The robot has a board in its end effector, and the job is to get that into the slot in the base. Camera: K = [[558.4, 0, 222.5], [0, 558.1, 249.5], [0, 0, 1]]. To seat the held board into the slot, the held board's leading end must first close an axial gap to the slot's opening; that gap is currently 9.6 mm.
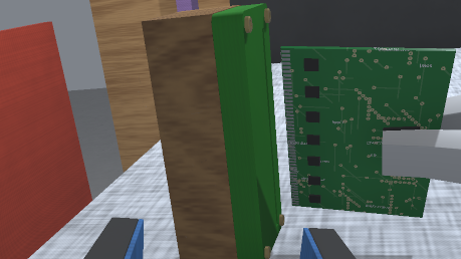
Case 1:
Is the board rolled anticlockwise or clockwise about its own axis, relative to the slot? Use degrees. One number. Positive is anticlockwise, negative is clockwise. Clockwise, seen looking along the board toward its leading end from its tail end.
25.4
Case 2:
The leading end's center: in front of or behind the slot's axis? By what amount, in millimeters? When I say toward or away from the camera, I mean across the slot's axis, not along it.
Unclear from this view: somewhere between 16.0 mm in front and 5.0 mm in front. I'd look again from closer, or from another side.
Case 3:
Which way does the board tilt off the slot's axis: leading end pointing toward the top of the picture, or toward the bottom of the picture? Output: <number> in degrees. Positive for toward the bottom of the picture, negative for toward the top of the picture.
-5.3
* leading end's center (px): (287, 136)
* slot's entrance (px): (270, 134)
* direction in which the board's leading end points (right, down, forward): [-0.96, -0.11, 0.27]
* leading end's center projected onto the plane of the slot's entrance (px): (268, 137)
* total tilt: 5.3 deg
